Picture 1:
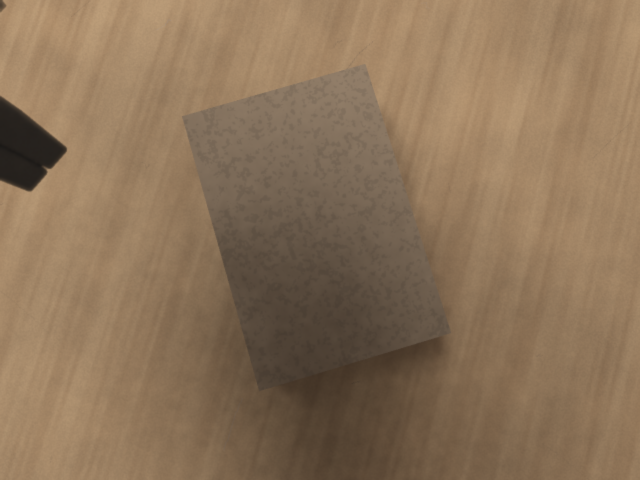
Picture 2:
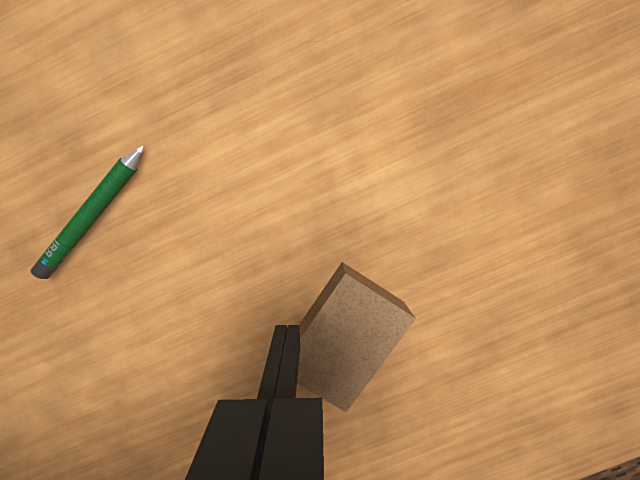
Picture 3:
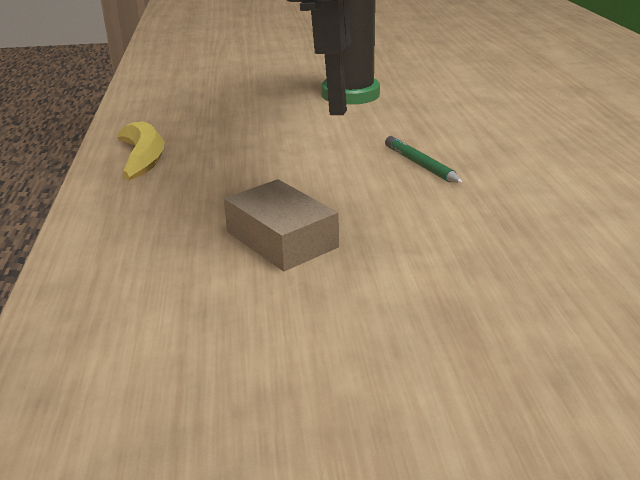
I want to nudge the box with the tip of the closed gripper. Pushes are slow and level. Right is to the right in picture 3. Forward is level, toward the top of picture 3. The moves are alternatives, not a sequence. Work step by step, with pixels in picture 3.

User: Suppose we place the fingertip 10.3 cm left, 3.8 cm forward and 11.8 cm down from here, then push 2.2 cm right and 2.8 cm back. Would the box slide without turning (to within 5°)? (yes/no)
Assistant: Center of mass: (280, 222)
Path: (241, 208) to (259, 221)
The line of the push goes through the center of mass.
That leaves almost no lever to turn it.
Answer: yes

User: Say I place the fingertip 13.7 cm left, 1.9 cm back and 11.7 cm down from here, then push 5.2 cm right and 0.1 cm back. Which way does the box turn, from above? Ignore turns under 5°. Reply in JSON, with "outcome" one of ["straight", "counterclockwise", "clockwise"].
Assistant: Center of mass: (280, 222)
Path: (201, 235) to (253, 234)
Looking along the push, its line passes 0.1 cm left of the center of mass.
The fingertip meets that side 40° from head-on, so it slides along it, and the force ends up left of the center of mass.
That turns it clockwise.
Answer: {"outcome": "clockwise"}
